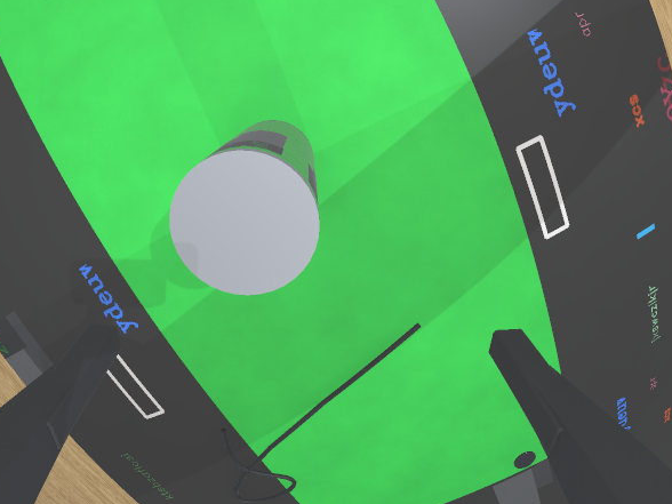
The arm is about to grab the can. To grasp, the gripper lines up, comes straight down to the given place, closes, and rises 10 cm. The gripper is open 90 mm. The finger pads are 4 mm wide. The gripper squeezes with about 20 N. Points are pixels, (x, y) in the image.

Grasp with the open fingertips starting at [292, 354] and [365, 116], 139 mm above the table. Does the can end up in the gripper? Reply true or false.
false
